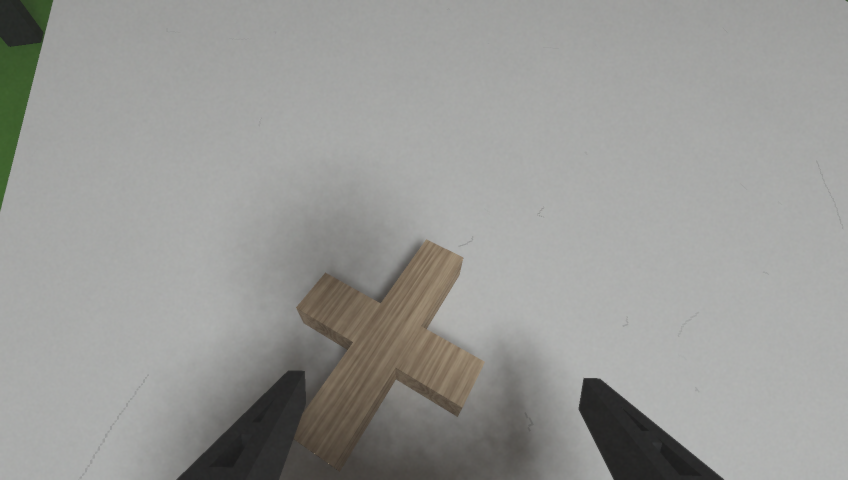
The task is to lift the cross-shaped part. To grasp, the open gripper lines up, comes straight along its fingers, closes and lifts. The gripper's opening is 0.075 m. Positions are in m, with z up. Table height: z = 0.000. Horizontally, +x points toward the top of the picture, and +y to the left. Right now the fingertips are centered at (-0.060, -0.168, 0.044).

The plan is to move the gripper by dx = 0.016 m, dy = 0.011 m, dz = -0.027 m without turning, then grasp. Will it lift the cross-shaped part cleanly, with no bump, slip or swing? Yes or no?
No
